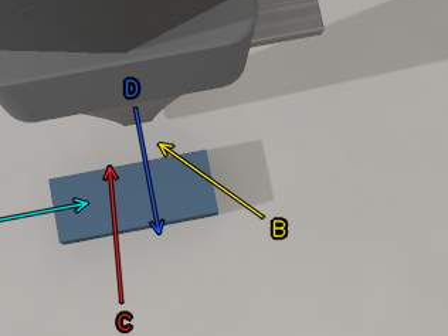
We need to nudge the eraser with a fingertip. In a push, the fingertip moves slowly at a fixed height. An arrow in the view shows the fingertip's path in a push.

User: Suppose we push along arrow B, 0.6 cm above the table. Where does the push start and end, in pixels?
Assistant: From (262, 216) to (159, 144)

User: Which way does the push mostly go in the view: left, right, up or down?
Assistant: left

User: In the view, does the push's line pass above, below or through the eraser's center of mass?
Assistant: Above it

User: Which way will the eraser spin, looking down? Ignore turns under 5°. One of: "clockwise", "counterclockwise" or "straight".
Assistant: counterclockwise
